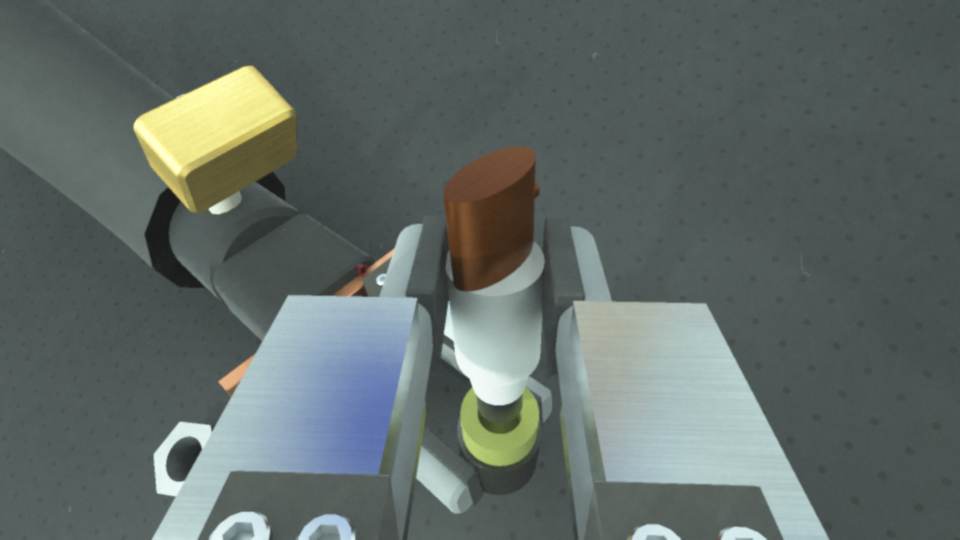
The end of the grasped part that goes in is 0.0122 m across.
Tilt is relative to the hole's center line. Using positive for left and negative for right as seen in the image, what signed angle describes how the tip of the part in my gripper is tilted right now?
-2°

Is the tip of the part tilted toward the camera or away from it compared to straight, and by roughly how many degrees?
Toward the camera, 8°

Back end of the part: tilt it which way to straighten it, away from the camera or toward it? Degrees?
Toward the camera, 8°
